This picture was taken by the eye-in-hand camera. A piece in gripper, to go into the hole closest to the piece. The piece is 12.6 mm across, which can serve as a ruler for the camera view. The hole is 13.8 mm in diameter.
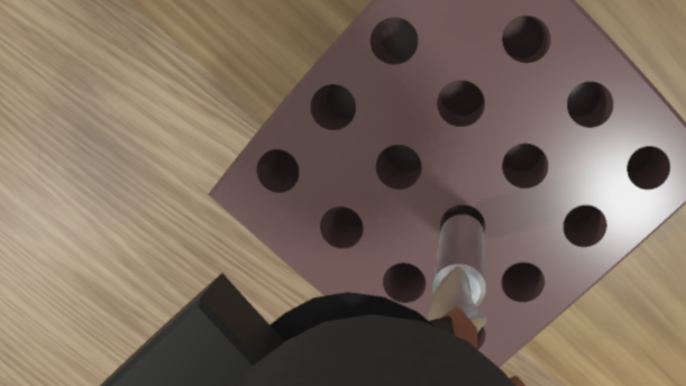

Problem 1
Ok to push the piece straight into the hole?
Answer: Yes. It's lined up and straight, so push it straight in.

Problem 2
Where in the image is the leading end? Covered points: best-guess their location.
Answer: [462, 233]

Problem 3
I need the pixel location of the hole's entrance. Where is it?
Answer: [462, 226]

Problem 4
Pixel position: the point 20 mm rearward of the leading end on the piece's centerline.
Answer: [460, 259]

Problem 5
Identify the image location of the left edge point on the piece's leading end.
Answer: [445, 232]

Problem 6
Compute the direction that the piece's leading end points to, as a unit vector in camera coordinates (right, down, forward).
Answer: [0.00, -0.42, 0.91]

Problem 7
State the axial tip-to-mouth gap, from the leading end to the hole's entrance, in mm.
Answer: 6.9

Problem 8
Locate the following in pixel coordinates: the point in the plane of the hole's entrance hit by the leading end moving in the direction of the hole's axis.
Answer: [462, 226]

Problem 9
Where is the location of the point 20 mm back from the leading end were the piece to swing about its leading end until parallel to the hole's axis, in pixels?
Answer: [460, 258]

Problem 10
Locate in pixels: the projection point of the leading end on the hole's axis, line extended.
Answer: [462, 233]
